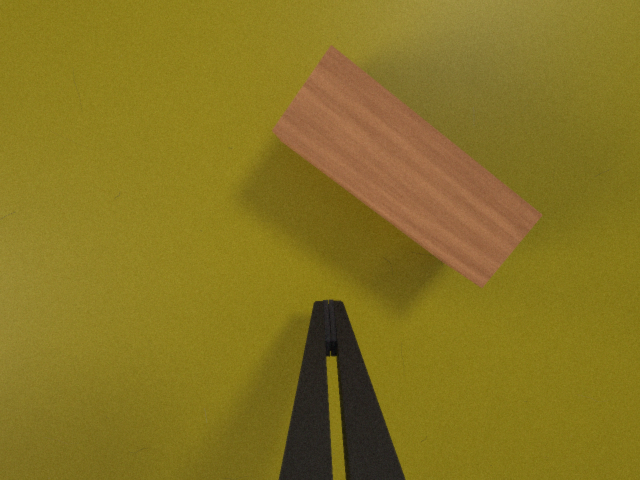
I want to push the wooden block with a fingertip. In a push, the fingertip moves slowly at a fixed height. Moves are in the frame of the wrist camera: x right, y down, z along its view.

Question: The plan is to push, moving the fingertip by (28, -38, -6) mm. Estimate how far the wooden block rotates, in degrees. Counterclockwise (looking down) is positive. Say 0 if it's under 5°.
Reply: 21
